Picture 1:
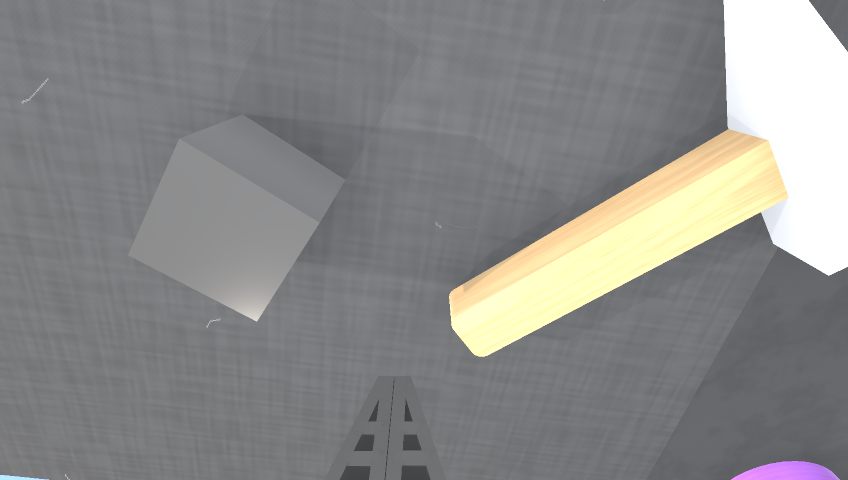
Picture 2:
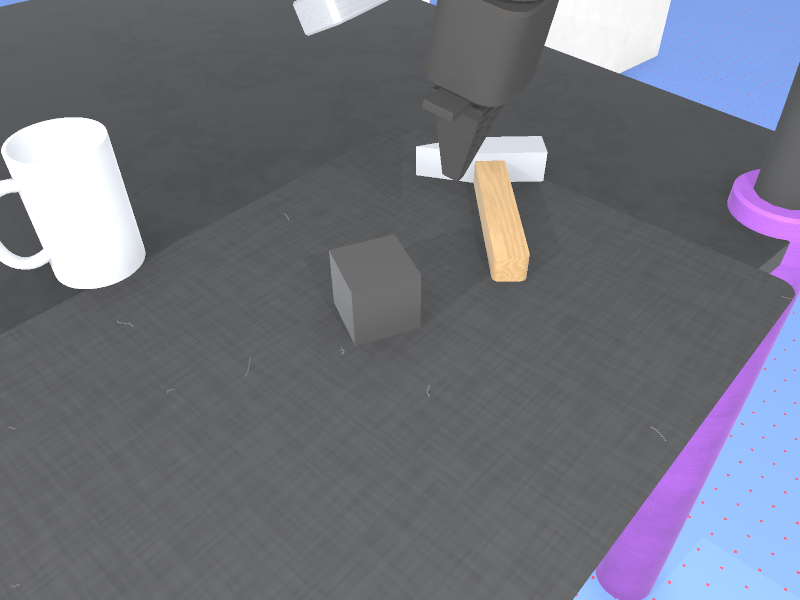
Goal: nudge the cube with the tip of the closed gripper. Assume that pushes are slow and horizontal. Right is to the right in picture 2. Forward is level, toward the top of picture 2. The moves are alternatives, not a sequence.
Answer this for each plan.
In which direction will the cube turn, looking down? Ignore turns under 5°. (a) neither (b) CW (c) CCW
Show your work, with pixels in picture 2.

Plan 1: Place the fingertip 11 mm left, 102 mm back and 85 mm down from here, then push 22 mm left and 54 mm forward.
Center of mass: (375, 289)
Path: (439, 358) to (408, 306)
Looking along the push, its line passes 21 mm right of the center of mass.
Pushing on the right turns it counterclockwise.
Answer: c

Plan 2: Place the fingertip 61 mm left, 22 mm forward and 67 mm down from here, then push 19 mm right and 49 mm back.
Center of mass: (375, 289)
Path: (372, 233) to (396, 270)
Looking along the push, its line passes 20 mm left of the center of mass.
Pushing on the left turns it clockwise.
Answer: b

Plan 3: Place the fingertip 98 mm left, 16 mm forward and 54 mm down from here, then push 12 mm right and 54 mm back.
Center of mass: (375, 289)
Path: (325, 224) to (335, 266)
Looking along the push, its line passes 27 mm right of the center of mass.
Pushing on the right turns it counterclockwise.
Answer: c

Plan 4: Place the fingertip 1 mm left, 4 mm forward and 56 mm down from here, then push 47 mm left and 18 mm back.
Center of mass: (375, 289)
Path: (448, 234) to (389, 249)
Looking along the push, its line passes 21 mm right of the center of mass.
Pushing on the right turns it counterclockwise.
Answer: c

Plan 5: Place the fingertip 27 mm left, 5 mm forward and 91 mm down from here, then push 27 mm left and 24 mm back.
Center of mass: (375, 289)
Path: (414, 269) to (380, 289)
Looking along the push, its line passes 14 mm right of the center of mass.
Pushing on the right turns it counterclockwise.
Answer: c
